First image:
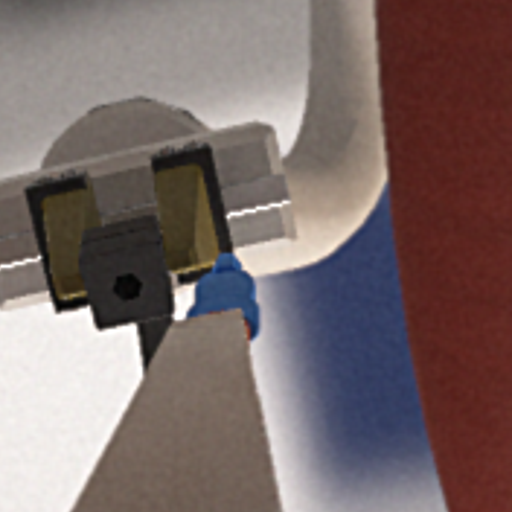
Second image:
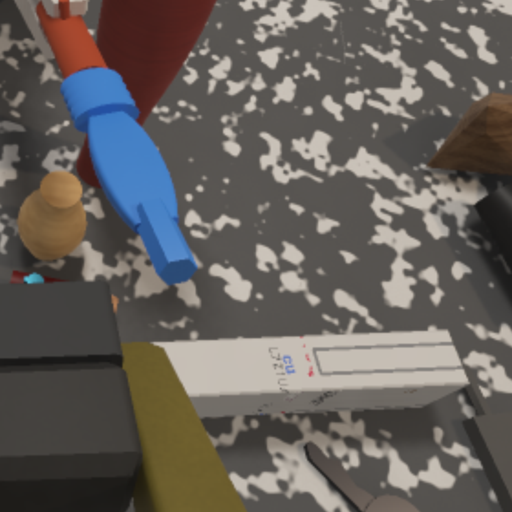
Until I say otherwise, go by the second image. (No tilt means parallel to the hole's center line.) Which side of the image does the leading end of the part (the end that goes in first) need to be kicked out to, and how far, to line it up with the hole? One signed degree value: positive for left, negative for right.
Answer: 7°
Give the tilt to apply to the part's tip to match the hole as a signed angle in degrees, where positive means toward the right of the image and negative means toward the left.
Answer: -7°
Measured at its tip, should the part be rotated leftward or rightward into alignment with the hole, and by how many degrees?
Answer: Leftward, 7°
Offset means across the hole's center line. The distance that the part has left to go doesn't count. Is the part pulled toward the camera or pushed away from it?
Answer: pushed
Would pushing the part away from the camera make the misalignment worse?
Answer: Yes
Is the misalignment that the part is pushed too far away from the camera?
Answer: Yes
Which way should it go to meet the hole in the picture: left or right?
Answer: Left
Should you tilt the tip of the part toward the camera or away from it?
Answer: away
